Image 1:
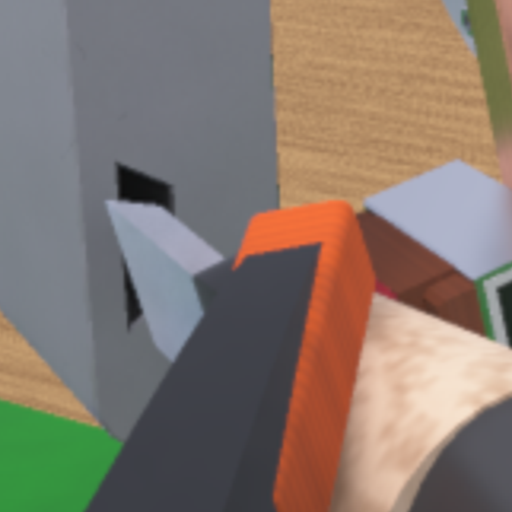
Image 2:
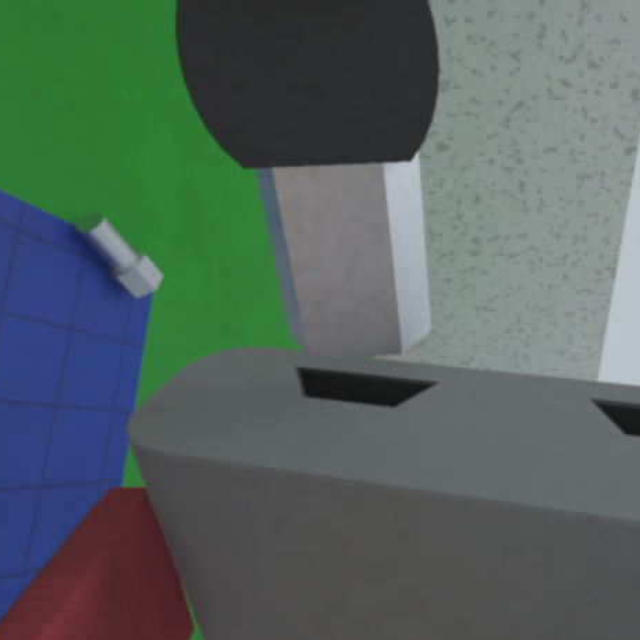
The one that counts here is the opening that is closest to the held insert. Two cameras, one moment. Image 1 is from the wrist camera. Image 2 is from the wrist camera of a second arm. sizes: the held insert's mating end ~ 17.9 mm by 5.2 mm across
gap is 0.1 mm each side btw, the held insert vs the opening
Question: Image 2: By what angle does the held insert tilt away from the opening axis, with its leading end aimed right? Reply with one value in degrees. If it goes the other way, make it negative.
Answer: 1

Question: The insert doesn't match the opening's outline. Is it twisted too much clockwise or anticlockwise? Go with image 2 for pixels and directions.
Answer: anticlockwise

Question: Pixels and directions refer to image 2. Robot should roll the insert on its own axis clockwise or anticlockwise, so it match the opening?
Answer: clockwise

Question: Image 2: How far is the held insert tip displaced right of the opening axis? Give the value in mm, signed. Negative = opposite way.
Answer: 1

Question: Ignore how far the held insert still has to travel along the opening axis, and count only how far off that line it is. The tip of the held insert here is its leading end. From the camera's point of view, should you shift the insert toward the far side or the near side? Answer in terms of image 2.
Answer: The near side
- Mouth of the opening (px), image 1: [149, 242]
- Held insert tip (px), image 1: [150, 260]
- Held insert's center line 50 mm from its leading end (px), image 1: [386, 471]
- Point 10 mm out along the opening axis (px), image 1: [185, 272]
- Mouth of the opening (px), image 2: [357, 387]
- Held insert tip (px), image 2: [358, 346]
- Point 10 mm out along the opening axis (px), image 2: [348, 317]
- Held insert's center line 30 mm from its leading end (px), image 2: [321, 84]
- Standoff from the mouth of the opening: 5 mm
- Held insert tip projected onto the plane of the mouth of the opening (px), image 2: [362, 379]
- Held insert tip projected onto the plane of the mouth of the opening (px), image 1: [133, 245]

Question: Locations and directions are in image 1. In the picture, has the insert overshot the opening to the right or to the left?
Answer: It has overshot to the left.

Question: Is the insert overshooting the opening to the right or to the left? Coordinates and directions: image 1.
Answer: left
